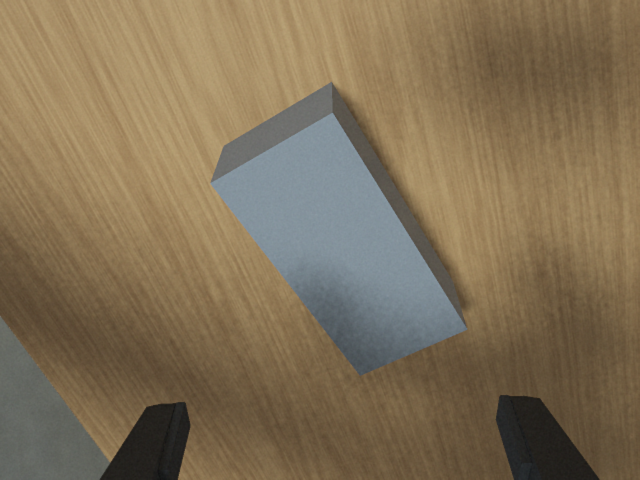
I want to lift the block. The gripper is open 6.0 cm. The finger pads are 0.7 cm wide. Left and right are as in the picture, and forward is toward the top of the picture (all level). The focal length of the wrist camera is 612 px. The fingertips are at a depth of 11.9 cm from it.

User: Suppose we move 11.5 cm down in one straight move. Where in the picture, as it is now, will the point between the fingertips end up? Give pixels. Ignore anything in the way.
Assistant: (334, 162)

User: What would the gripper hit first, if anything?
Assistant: The block
